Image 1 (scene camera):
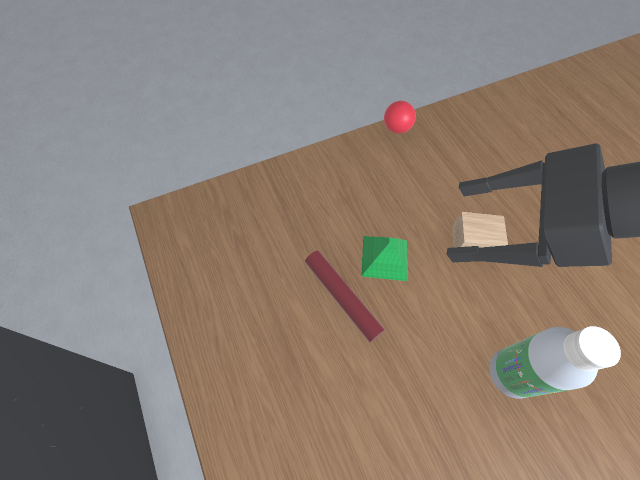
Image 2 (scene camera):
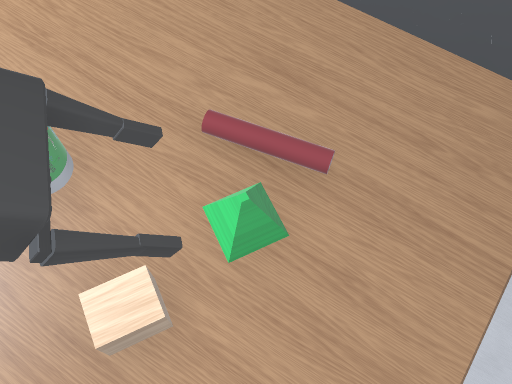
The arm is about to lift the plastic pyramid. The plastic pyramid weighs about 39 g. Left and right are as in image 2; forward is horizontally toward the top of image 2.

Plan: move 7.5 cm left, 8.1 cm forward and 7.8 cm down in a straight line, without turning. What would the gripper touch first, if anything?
The bottle
